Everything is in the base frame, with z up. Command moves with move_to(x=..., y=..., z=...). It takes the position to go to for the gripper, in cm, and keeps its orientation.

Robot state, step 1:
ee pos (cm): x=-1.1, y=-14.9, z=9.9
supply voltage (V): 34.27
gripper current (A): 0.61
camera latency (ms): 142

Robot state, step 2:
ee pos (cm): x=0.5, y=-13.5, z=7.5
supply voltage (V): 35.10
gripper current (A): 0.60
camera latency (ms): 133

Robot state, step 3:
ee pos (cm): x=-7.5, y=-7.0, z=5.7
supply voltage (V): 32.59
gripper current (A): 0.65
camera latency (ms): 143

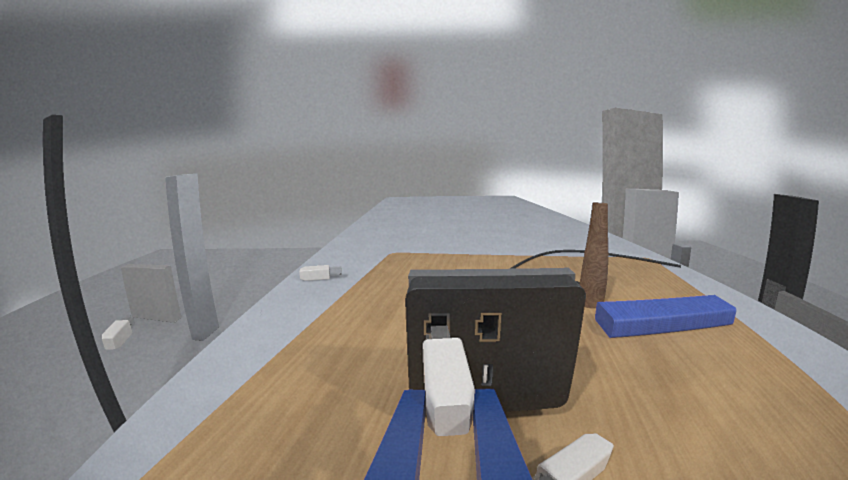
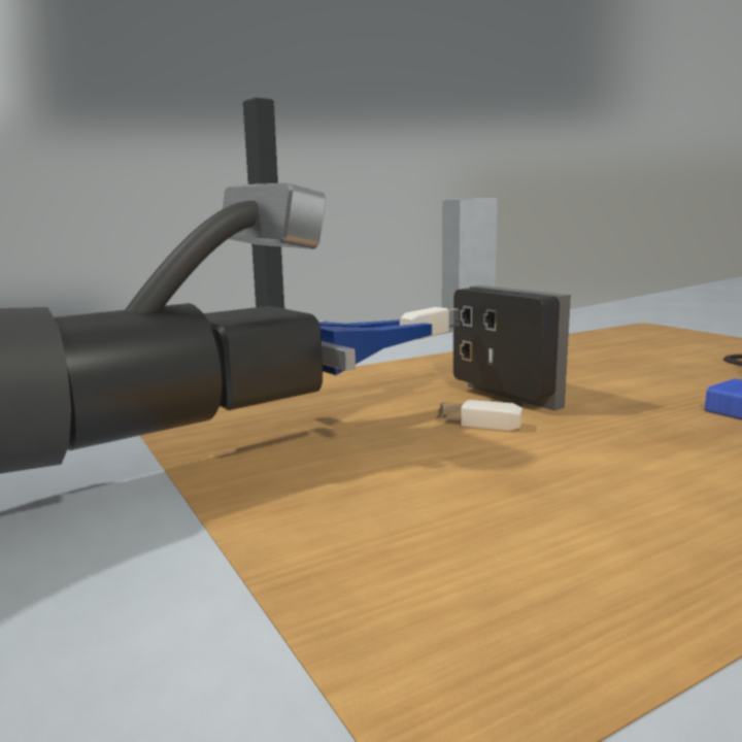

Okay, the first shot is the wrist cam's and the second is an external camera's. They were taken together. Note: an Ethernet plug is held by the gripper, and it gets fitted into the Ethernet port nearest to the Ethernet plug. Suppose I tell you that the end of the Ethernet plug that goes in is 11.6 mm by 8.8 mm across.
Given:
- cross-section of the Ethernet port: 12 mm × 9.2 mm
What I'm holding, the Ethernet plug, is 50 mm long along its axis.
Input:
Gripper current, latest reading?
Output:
0.65 A
